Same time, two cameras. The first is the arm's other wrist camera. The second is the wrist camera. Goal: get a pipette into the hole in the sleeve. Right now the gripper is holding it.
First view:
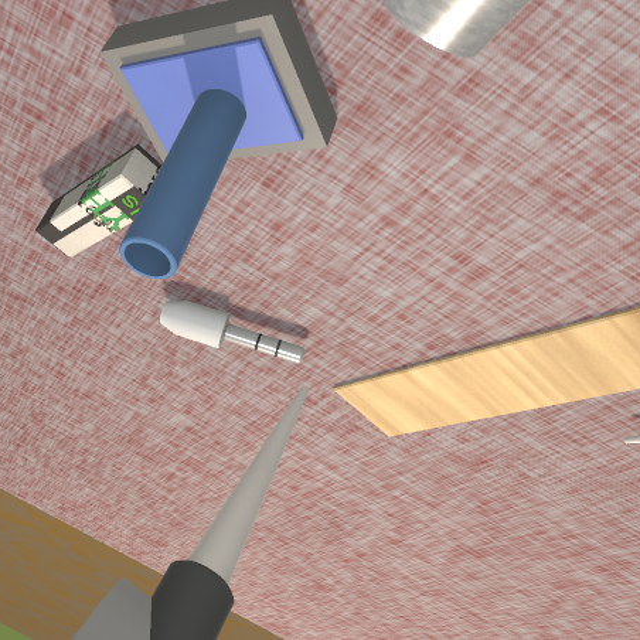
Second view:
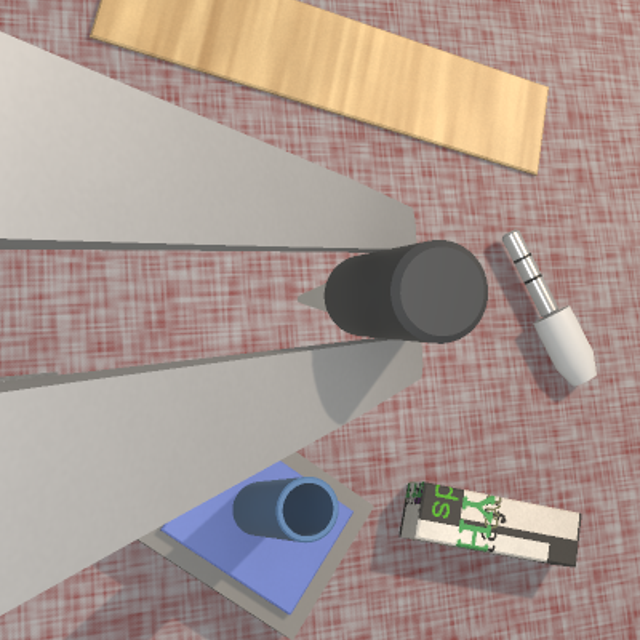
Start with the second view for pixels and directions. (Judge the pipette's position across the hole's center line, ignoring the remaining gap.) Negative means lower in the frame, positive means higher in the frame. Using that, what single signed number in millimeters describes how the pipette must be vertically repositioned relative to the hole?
-44 mm
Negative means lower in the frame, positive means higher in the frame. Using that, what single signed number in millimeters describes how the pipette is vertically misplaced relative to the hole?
+44 mm
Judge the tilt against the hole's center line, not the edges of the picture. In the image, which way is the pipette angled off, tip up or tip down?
Tip up
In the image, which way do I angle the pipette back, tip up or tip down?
Tip down
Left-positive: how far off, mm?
5 mm
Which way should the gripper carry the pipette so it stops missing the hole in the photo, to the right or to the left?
It should carry it to the right.
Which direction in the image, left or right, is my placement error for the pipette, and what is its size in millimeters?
Left, 5 mm
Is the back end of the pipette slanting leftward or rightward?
It slants leftward.
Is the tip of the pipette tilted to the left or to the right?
The tip is tilted to the right.
